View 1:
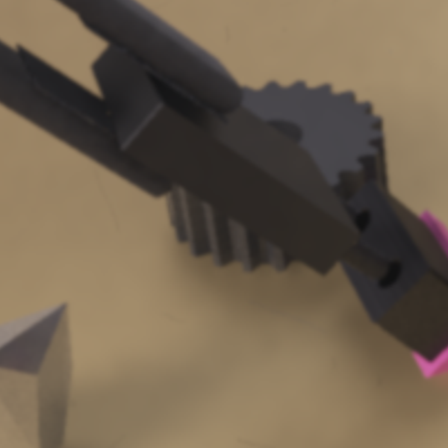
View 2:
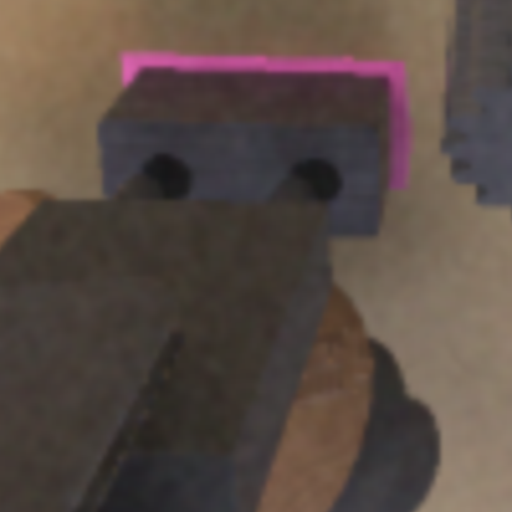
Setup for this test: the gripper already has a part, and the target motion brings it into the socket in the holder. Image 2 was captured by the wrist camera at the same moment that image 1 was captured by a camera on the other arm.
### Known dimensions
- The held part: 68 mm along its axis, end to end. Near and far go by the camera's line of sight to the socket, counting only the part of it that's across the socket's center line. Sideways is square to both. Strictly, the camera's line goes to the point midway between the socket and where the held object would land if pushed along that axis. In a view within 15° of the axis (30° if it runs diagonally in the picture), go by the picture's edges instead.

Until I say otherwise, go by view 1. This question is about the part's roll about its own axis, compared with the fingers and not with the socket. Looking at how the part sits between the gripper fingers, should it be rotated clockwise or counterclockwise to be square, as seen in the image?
Counterclockwise
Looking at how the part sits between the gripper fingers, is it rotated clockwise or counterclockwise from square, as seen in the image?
Clockwise
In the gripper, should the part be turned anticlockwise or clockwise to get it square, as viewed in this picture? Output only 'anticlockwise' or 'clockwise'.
anticlockwise
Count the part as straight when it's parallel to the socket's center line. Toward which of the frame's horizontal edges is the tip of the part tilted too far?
Toward the top edge
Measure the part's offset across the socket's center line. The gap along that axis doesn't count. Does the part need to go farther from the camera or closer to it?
Farther from the camera, by 2.0 mm.
